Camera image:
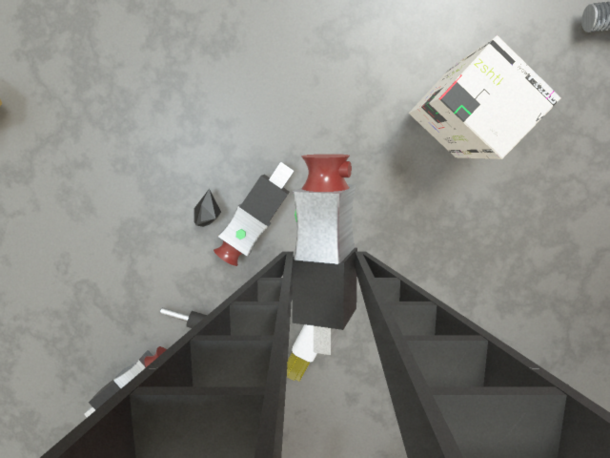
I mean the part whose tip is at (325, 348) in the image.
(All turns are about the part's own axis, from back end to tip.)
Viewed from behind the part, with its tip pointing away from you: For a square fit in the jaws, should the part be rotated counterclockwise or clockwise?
Counterclockwise
